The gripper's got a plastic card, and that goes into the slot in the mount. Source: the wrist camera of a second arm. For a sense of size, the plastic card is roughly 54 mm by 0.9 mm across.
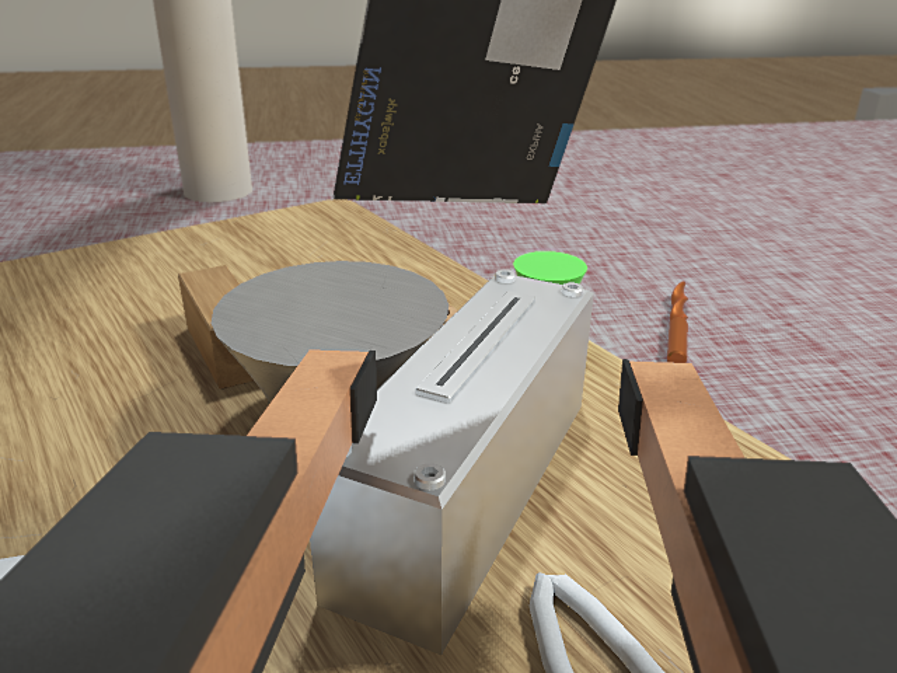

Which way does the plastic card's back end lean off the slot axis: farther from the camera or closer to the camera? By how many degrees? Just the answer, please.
closer, 4 degrees
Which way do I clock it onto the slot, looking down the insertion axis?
Counterclockwise
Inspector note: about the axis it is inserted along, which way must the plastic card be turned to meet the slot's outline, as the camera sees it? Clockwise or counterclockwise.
counterclockwise
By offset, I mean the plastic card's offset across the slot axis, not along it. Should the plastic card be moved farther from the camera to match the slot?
Yes
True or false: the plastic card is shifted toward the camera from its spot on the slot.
True
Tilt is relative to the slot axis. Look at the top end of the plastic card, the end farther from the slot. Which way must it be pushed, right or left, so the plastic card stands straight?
Left
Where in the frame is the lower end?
(448, 201)
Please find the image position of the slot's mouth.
(482, 337)
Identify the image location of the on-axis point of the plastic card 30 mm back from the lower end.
(484, 65)
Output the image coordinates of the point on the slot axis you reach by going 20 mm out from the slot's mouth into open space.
(484, 270)
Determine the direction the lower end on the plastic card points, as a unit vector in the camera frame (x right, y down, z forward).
[-0.25, 0.81, 0.53]
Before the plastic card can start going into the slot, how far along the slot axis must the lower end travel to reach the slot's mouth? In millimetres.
46.0 mm
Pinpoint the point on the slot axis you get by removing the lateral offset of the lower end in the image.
(487, 173)
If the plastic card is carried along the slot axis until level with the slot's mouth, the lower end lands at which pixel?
(446, 378)
